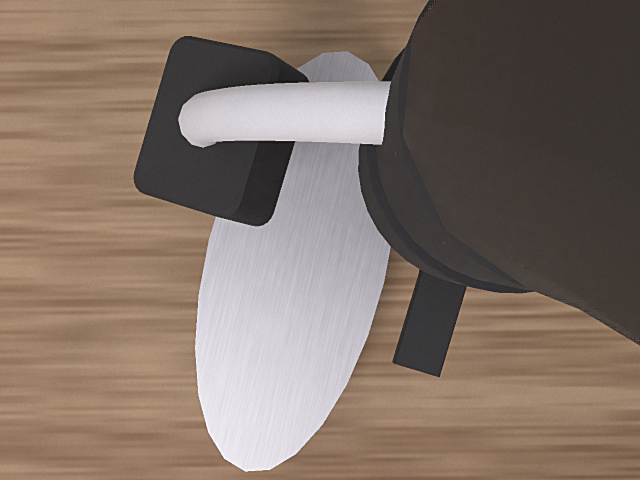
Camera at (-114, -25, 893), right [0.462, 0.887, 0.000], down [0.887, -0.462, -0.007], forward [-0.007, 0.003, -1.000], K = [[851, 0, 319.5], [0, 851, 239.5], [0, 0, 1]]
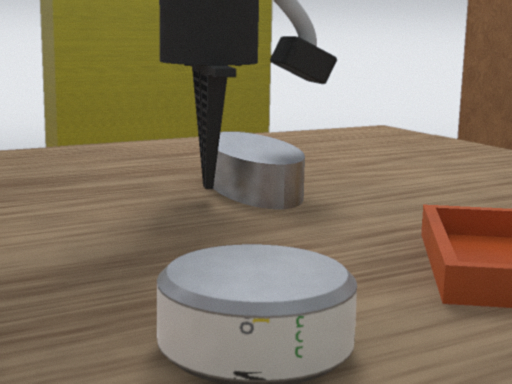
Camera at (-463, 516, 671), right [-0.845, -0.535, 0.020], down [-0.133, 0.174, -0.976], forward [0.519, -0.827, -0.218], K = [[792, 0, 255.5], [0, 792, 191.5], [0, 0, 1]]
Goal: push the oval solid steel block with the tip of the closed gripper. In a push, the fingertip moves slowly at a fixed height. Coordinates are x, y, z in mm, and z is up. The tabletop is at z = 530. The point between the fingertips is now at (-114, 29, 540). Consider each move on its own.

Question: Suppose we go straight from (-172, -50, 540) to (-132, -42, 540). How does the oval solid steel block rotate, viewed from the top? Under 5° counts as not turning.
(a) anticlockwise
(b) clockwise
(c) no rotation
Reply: c

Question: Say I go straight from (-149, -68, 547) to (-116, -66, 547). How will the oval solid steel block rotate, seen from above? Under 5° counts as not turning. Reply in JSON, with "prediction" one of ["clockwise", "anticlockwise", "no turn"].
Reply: {"prediction": "anticlockwise"}

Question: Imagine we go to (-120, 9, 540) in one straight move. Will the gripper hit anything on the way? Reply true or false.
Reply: true

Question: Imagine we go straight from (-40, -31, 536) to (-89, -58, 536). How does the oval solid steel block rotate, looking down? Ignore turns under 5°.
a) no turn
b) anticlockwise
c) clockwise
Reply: c

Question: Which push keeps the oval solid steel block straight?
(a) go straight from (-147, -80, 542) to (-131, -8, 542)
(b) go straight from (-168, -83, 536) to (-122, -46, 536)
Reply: (b)

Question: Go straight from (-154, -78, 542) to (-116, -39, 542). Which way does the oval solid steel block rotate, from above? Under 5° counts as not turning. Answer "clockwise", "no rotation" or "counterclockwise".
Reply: no rotation

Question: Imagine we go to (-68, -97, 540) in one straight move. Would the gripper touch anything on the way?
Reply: Yes.

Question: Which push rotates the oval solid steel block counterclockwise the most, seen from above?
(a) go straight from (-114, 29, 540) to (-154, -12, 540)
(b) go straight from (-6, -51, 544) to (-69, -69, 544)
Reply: (a)

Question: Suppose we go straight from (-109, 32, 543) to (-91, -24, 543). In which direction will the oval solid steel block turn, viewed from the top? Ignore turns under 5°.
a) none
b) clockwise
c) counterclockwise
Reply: b

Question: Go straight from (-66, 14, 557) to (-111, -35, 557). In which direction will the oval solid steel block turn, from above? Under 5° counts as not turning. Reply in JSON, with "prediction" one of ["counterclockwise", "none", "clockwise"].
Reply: {"prediction": "none"}
